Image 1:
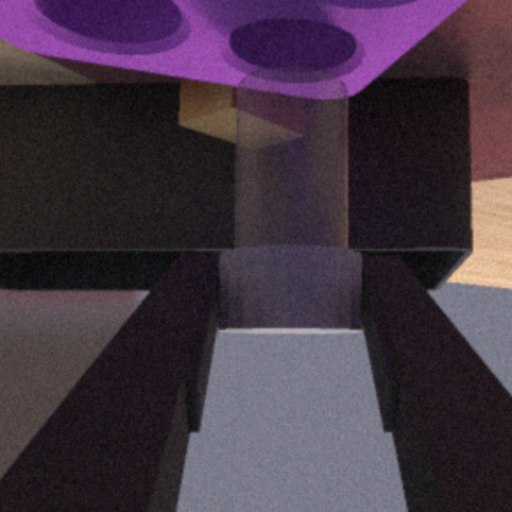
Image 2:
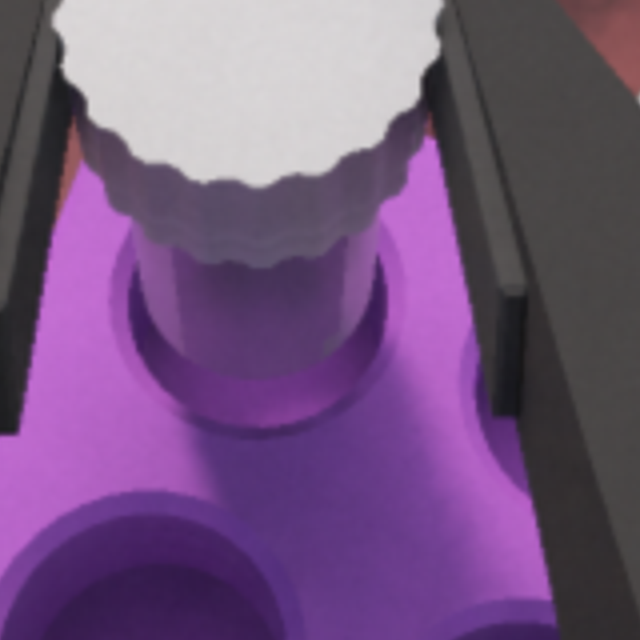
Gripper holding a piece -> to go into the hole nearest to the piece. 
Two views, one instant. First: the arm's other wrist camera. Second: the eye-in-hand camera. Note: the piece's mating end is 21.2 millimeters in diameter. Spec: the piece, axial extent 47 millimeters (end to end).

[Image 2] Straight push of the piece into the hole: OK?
Yes. It's lined up and straight, so push it straight in.
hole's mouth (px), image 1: (293, 54)
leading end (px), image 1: (292, 86)
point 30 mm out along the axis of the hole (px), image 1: (290, 204)
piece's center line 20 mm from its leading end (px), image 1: (291, 187)
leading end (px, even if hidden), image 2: (257, 271)
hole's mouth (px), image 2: (258, 292)
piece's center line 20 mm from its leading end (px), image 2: (254, 178)
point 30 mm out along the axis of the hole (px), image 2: (256, 155)
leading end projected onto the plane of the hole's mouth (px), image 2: (258, 298)
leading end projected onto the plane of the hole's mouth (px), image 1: (293, 52)

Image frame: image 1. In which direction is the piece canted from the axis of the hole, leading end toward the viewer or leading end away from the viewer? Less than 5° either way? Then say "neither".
neither
